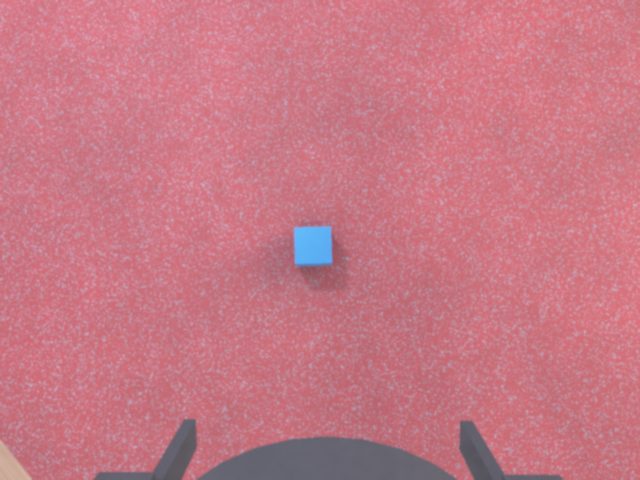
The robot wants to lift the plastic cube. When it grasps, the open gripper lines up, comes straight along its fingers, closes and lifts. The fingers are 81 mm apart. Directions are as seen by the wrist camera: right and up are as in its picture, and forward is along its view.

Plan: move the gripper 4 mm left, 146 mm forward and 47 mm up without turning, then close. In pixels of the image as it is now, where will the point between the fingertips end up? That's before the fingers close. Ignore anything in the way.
(317, 259)

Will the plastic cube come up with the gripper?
Yes.

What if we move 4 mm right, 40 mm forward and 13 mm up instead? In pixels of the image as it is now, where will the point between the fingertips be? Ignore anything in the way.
(335, 355)
